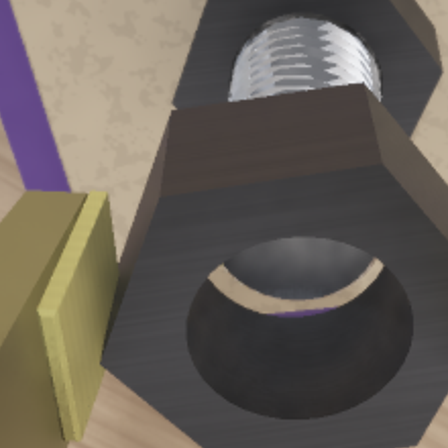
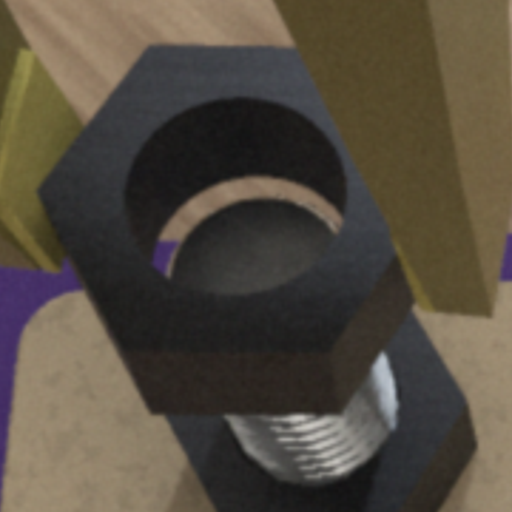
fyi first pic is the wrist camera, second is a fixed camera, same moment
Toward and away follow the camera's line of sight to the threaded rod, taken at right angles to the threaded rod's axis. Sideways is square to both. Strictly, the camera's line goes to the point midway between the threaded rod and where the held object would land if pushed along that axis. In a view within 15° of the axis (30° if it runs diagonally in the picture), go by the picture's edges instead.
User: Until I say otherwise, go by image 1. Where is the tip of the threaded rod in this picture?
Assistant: [295, 230]
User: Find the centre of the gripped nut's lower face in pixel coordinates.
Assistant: [294, 236]
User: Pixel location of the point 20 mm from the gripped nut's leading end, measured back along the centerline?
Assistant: [300, 331]
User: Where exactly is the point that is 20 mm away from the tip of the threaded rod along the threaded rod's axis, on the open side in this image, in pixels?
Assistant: [287, 323]
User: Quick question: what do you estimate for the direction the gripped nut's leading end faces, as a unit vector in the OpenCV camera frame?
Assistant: [-0.09, -0.58, 0.81]
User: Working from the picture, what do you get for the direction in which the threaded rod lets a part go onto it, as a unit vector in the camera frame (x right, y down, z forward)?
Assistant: [-0.02, -0.58, 0.81]
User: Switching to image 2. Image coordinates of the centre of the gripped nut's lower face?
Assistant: [255, 268]
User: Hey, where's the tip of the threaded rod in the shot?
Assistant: [258, 276]
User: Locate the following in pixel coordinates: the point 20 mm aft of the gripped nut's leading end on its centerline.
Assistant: [236, 195]
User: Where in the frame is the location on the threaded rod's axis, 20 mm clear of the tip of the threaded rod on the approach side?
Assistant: [226, 203]
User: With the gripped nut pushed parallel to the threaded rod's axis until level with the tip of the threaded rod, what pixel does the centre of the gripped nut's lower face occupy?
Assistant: [257, 274]
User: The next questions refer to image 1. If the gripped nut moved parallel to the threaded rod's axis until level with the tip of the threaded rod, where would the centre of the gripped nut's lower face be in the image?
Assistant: [294, 228]
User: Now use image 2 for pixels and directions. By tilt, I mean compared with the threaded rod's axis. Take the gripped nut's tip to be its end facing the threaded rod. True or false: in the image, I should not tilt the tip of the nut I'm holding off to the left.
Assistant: True
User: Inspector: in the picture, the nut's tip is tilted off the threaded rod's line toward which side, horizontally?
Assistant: Left
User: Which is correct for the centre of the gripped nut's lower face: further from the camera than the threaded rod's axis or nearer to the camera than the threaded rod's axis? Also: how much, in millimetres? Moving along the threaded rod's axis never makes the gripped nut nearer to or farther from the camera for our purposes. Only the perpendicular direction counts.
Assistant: 0 mm
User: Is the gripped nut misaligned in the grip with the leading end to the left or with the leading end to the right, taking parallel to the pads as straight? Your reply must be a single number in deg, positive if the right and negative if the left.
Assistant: -7
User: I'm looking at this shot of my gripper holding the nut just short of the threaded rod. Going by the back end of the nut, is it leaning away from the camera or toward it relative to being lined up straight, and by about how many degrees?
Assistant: Toward the camera, 2°
